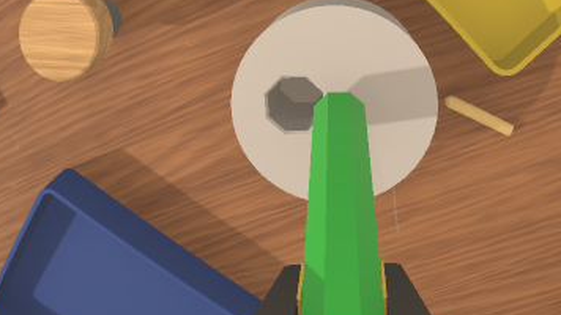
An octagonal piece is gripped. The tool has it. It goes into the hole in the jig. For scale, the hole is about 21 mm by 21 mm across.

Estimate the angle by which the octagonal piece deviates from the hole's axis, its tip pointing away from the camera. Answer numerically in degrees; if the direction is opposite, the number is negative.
-11
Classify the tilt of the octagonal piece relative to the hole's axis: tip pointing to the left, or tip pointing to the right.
Left
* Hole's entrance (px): [295, 105]
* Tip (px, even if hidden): [339, 114]
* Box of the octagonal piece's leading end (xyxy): [315, 92, 363, 134]
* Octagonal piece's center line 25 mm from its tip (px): [340, 149]
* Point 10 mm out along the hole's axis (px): [292, 112]
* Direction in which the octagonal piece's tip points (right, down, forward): [0.00, -0.60, 0.80]
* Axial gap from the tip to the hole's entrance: 6.9 mm
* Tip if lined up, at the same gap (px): [293, 110]
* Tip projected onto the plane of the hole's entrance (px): [339, 108]
